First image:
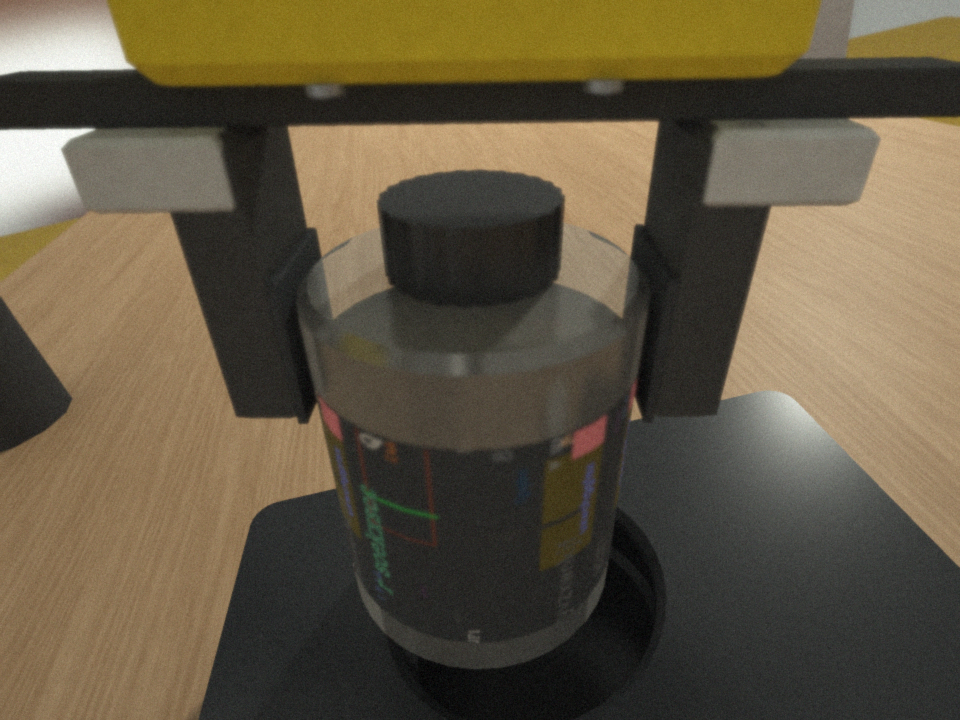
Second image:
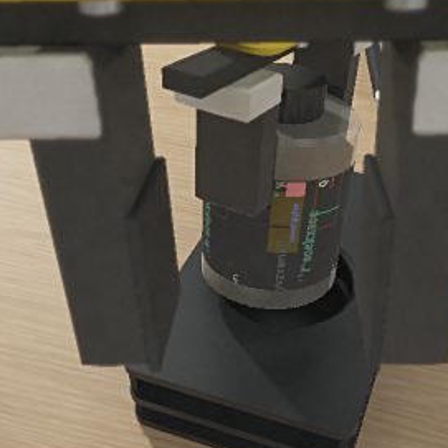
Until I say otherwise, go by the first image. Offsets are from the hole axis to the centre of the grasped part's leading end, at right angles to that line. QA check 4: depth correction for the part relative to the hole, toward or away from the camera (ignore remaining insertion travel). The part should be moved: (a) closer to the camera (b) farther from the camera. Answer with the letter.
a
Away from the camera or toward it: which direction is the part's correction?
Toward the camera.
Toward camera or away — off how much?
7 mm away from the camera.
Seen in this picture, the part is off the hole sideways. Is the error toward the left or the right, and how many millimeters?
Toward the left, 7 mm
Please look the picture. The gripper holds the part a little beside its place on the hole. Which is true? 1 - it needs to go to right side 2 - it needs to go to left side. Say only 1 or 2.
1
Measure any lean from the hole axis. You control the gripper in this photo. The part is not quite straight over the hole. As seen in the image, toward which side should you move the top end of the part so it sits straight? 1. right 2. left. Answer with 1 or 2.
2
